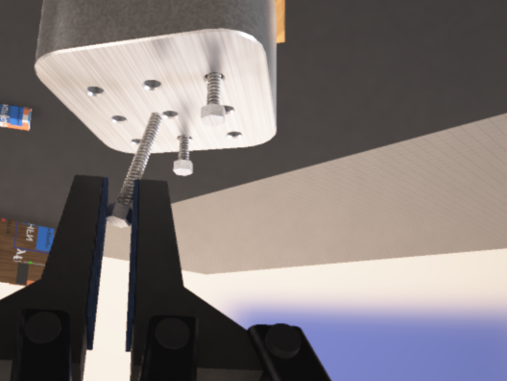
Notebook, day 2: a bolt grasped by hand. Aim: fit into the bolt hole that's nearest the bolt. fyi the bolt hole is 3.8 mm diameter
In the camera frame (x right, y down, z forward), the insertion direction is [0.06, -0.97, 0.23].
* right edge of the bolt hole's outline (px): (160, 85)
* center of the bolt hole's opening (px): (152, 85)
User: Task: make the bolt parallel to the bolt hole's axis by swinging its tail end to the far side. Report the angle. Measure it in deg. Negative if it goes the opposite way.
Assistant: 11.6
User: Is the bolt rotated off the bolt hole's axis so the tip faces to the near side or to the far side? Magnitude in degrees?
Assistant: far side, 11.6 deg
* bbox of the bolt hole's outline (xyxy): [143, 80, 160, 89]
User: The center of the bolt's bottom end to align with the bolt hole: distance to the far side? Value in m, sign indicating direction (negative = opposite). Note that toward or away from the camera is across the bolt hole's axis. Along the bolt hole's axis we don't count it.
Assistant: 0.0005
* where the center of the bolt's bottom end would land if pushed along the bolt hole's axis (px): (159, 84)
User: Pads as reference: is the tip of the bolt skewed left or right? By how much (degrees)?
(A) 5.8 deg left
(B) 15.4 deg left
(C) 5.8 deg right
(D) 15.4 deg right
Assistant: D
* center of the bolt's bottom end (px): (157, 116)
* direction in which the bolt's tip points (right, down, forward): [0.29, -0.86, 0.42]
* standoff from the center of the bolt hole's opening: 0.0076 m
